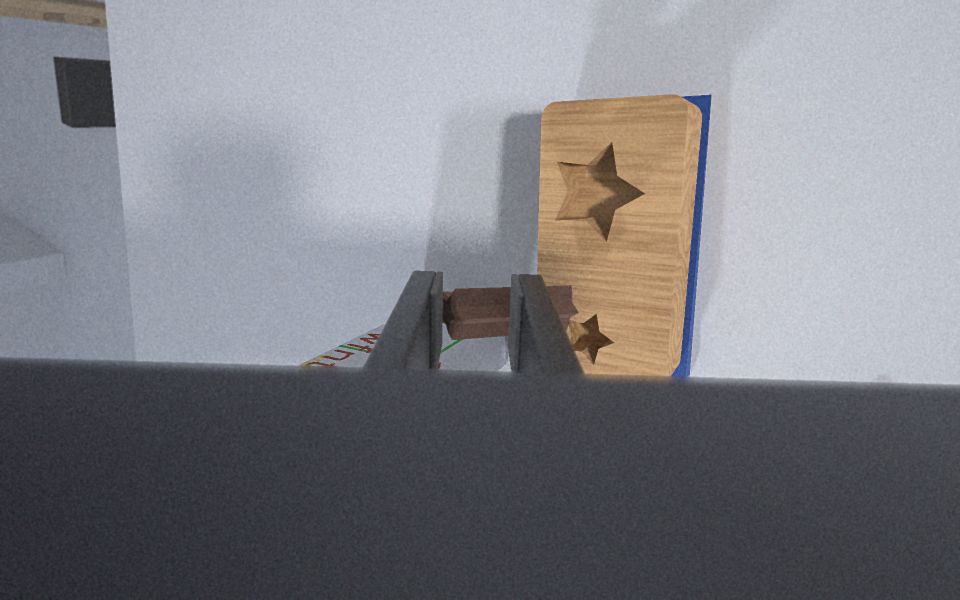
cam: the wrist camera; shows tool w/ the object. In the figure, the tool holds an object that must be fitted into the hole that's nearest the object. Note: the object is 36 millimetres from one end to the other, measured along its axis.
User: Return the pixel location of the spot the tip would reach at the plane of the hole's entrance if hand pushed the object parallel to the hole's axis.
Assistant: (585, 296)
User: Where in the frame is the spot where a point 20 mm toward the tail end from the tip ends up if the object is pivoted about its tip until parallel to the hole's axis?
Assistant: (536, 322)
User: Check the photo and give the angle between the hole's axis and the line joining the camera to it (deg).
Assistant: 26
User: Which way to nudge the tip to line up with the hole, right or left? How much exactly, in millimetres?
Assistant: 1.1 mm right
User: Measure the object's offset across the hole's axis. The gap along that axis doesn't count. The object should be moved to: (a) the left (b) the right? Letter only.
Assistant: b
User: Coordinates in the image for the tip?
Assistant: (566, 306)
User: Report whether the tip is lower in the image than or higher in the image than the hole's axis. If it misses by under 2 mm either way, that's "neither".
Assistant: Higher
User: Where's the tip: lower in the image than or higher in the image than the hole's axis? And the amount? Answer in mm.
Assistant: 12.9 mm higher
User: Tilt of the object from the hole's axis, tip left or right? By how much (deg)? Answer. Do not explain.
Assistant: 33 deg right
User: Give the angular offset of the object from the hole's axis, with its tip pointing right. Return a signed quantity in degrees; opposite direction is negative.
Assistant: +33
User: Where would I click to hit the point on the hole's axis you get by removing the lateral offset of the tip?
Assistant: (569, 351)
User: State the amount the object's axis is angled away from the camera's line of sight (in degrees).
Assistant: 55
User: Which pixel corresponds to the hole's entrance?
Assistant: (586, 338)
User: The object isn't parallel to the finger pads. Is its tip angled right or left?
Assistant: Right
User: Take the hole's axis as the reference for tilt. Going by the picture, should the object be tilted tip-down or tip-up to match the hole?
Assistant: tip-up
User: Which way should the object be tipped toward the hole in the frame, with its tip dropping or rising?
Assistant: rising
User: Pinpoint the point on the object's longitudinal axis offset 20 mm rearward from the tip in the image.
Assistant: (504, 309)
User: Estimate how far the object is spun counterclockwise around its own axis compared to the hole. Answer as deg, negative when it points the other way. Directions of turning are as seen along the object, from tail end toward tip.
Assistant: -3
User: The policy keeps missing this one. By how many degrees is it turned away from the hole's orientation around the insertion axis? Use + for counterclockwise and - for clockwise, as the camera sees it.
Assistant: -3°
